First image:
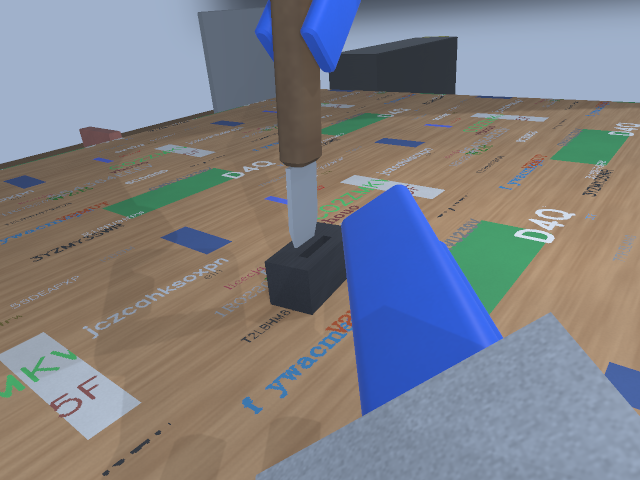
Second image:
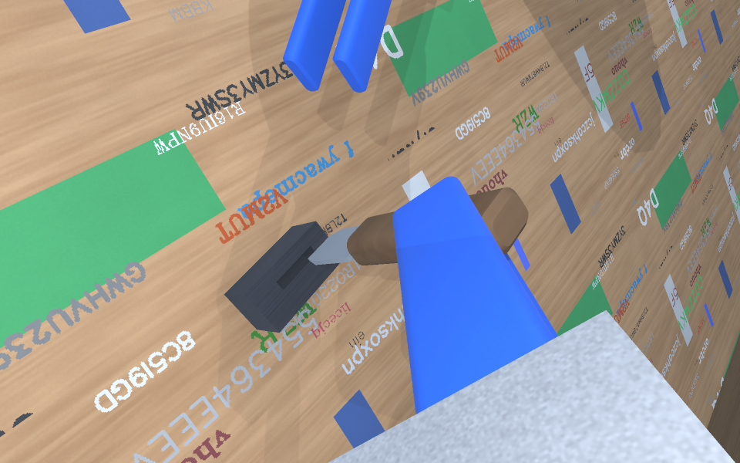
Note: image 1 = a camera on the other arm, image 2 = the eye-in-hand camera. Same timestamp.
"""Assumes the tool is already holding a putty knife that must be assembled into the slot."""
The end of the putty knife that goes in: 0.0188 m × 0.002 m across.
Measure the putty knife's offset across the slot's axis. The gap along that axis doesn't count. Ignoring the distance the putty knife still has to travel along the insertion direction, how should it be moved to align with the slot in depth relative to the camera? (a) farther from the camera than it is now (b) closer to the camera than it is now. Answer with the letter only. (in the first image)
a

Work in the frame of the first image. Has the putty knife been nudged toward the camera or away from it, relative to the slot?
Toward it

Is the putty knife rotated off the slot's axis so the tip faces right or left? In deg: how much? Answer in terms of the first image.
3 degrees left

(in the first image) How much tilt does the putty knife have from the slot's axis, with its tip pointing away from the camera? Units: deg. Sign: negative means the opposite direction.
-1

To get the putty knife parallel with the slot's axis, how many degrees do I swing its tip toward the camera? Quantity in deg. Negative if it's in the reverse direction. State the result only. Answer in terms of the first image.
-1

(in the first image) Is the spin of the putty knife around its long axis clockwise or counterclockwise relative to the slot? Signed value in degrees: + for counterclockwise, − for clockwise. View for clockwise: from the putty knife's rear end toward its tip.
0

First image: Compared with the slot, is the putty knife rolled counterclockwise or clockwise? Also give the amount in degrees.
0 degrees
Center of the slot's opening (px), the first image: x=315, y=246
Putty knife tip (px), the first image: x=304, y=241
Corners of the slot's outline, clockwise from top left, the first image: x=298, y=256, x=323, y=235, x=332, y=237, x=307, y=258
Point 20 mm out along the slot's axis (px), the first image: x=311, y=202
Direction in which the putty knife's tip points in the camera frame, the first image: [0.02, 0.91, 0.42]
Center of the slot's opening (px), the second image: x=297, y=267
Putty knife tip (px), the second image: x=319, y=247
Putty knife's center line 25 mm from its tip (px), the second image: x=352, y=243
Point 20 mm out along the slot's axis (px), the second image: x=323, y=265
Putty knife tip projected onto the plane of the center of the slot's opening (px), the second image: x=310, y=249
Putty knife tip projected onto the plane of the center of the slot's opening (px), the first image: x=306, y=256
